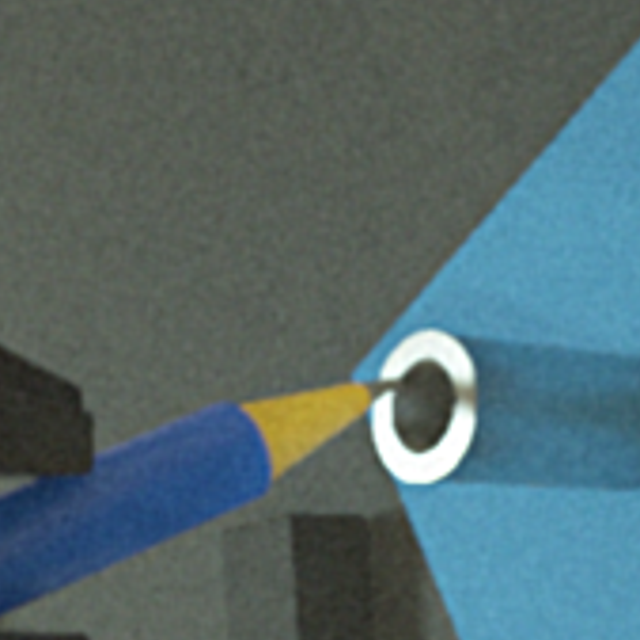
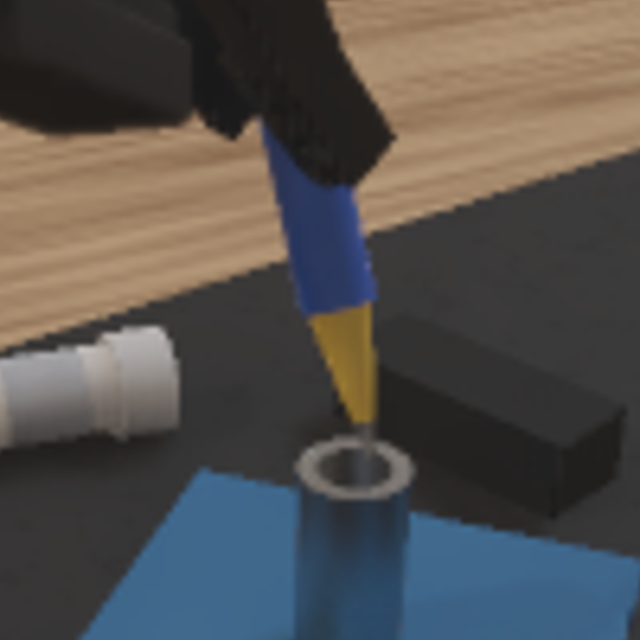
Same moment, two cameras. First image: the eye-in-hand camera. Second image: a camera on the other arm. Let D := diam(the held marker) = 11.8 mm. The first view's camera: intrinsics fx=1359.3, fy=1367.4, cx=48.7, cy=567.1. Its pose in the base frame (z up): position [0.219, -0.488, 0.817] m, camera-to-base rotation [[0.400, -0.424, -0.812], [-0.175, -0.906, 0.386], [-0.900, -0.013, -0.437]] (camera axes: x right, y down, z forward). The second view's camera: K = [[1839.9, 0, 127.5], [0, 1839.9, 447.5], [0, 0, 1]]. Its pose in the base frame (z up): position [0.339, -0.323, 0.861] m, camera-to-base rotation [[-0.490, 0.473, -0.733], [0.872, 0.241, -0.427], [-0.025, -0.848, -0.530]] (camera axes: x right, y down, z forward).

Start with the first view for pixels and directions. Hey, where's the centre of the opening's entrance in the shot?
(422, 406)
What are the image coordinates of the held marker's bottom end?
(398, 380)
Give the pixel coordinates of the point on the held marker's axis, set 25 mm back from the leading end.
(236, 451)
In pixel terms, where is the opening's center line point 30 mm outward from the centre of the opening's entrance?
(214, 389)
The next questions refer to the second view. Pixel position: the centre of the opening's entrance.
(355, 468)
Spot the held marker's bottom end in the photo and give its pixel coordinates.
(371, 458)
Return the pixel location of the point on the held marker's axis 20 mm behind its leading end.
(344, 334)
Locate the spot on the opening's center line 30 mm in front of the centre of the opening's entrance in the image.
(363, 299)
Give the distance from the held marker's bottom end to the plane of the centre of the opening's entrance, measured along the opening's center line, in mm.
3.3 mm
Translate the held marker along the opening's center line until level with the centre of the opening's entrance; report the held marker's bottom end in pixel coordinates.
(370, 475)
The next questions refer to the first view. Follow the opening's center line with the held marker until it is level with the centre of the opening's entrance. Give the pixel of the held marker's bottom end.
(419, 382)
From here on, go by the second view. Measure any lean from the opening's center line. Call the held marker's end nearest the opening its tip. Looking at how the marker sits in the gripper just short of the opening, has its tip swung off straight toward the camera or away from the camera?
Its tip has swung 18° toward the camera.
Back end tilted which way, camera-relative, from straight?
Away from the camera.
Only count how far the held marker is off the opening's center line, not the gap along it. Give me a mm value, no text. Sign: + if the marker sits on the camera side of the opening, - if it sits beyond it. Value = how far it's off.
1.8
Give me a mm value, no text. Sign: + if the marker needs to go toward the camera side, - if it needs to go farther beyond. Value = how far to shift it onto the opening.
-1.8
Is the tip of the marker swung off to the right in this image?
Yes.
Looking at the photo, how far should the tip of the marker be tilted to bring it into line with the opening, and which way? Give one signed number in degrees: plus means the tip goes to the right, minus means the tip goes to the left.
-15°
